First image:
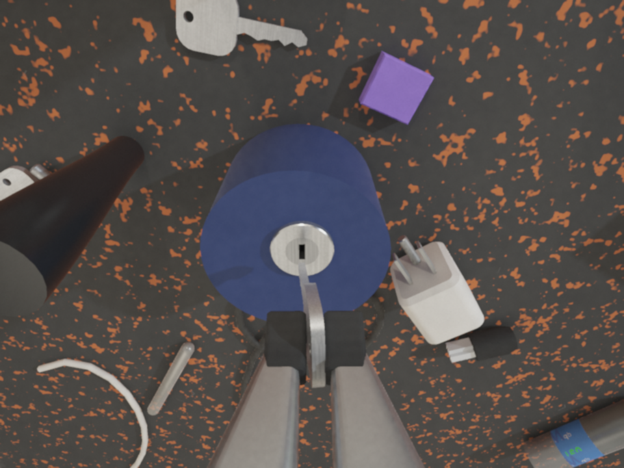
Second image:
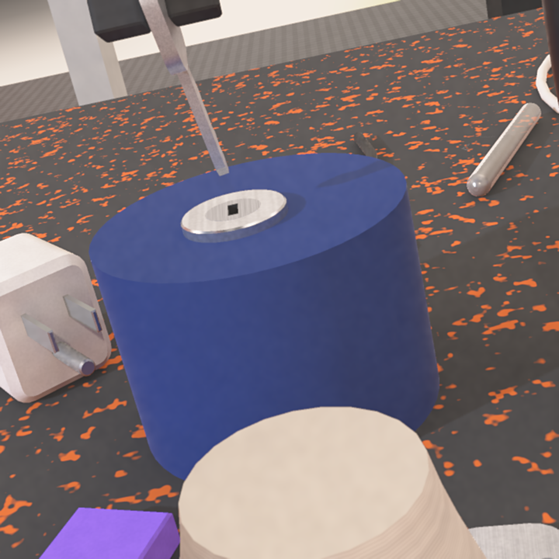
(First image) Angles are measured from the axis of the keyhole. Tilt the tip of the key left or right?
Right

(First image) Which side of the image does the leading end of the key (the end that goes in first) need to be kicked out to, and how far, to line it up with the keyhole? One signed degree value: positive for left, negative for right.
-5.7°

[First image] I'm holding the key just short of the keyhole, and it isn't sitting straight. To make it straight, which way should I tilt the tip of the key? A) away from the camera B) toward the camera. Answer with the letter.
B

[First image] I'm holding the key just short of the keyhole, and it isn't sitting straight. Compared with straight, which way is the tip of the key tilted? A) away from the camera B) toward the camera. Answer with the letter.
A

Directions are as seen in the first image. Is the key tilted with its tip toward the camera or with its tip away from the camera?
It's tilted 11.9° with its tip away from the camera.
